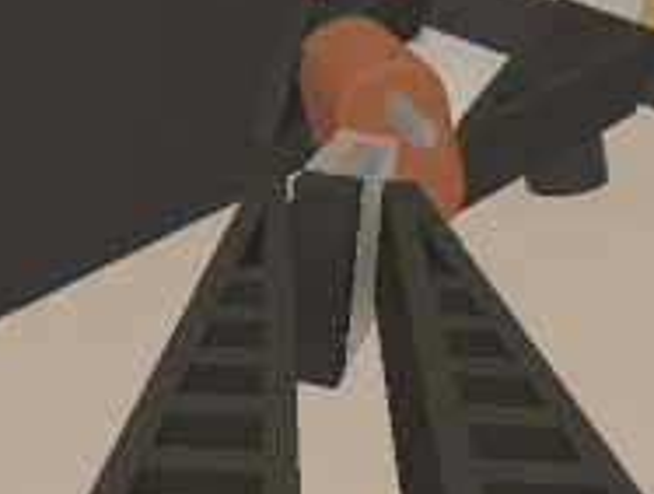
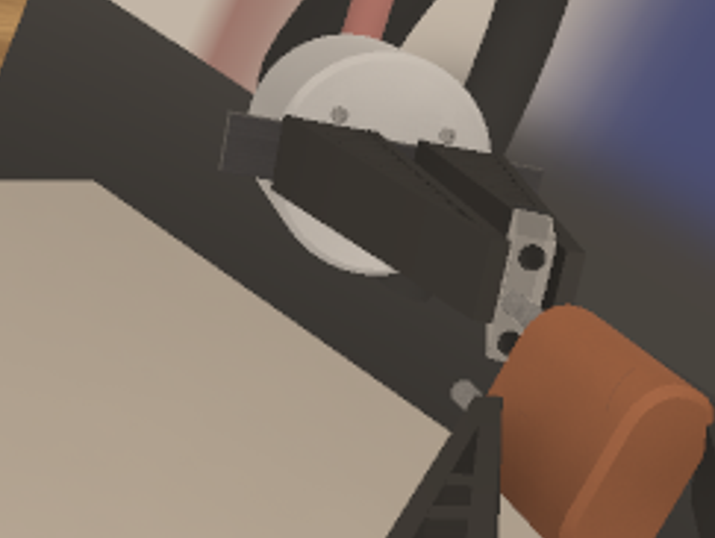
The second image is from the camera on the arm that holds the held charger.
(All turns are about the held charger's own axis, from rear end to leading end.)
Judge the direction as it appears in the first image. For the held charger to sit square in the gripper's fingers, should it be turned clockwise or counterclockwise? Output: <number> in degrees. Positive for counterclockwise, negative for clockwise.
-32
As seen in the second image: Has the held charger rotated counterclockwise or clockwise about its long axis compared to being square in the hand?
Clockwise
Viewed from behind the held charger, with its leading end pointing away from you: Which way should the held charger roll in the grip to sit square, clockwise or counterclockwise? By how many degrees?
Counterclockwise, 32°
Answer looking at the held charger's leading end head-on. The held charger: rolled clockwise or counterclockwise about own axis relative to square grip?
Counterclockwise
